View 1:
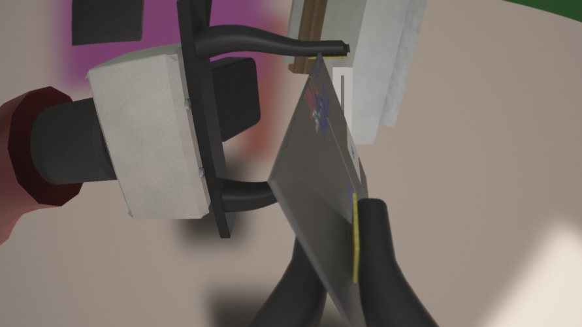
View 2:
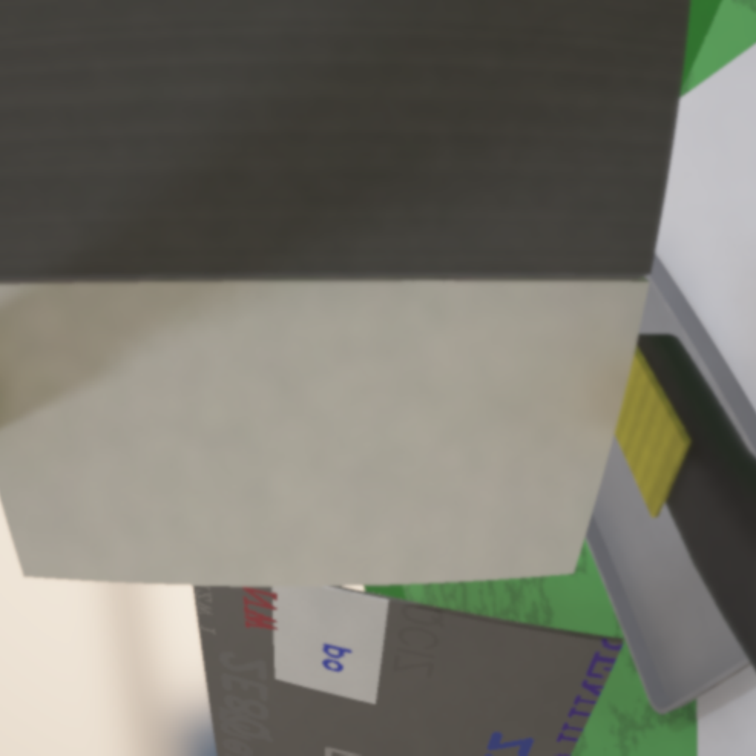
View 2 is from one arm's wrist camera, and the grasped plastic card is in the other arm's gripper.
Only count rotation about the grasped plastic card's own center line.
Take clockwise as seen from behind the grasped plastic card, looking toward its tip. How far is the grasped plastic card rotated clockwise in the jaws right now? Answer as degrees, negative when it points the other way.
-19
